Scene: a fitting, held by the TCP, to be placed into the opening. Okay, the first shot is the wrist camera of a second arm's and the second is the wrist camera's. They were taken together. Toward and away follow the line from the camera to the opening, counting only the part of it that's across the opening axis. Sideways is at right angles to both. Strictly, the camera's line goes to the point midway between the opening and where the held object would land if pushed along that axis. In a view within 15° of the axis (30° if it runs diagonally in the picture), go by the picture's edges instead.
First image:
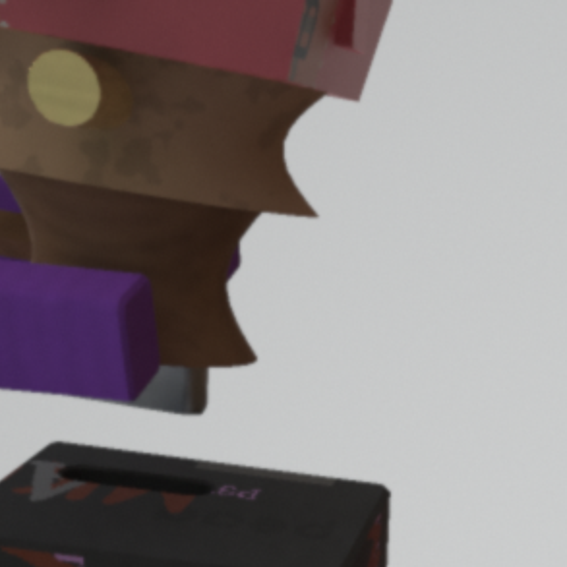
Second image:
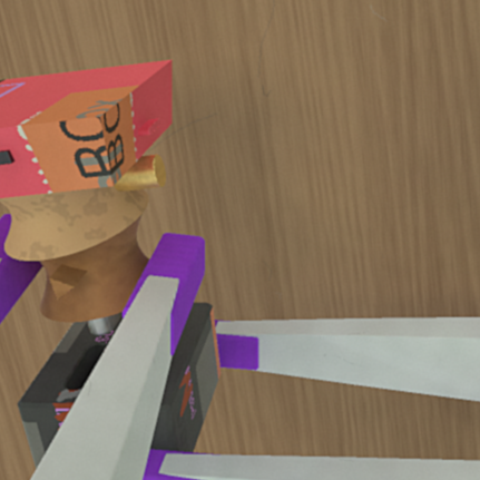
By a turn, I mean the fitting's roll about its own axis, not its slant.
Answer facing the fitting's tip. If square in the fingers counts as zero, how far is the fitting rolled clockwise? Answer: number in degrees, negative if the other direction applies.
-2
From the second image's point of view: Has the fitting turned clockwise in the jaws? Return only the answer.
yes
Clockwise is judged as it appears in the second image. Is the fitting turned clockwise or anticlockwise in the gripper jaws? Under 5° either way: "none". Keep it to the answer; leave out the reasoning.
none
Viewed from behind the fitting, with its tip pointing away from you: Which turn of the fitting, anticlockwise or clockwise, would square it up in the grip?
anticlockwise
